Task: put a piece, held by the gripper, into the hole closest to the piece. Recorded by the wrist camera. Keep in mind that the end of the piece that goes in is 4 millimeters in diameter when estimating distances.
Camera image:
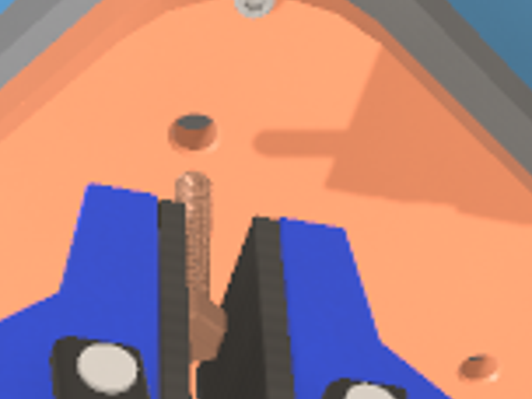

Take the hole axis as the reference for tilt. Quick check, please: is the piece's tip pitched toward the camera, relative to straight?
No
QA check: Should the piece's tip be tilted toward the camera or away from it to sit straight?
The tip should be tilted 4° toward the camera.
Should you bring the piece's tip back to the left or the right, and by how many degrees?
The left, 3°
